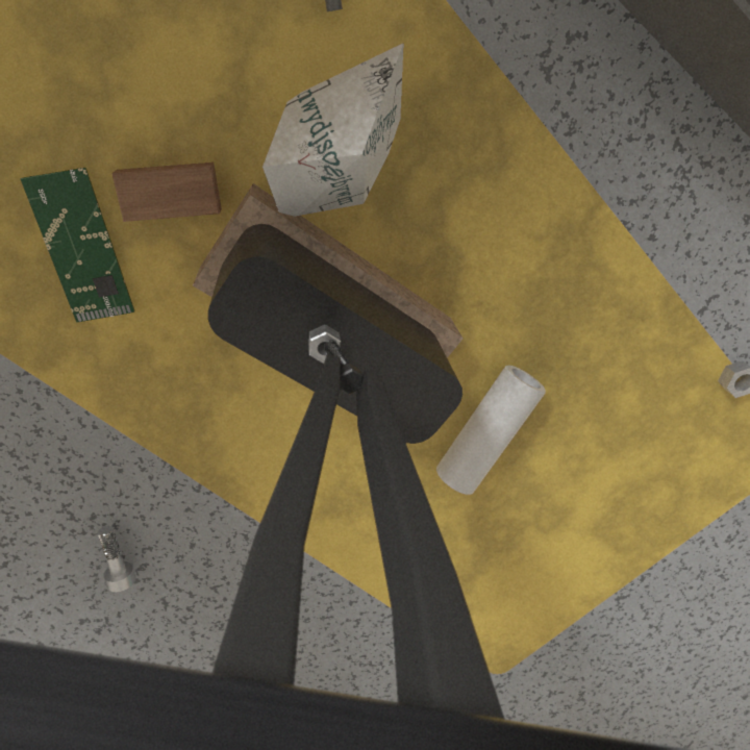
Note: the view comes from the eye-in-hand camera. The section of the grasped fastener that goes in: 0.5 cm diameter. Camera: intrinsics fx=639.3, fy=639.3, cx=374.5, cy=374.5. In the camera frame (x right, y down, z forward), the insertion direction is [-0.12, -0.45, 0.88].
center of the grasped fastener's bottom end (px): (331, 345)
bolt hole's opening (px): (324, 348)
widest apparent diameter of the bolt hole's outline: 15 px
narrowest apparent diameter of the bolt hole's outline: 14 px
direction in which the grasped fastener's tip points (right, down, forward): [-0.27, -0.43, 0.86]
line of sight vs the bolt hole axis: 25°
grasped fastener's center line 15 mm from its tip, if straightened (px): (333, 364)
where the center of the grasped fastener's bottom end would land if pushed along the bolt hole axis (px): (330, 343)

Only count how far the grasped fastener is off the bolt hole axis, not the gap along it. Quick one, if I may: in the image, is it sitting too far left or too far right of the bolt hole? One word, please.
right

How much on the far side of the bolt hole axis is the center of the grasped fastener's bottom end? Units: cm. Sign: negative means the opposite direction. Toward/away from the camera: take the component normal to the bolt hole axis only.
-0.16

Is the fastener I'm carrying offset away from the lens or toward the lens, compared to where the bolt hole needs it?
It's offset toward the lens.

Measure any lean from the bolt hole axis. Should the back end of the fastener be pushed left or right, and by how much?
Left, 9°

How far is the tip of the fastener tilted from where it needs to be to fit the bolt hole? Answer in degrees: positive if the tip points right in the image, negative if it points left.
-9°
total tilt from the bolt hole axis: 9°
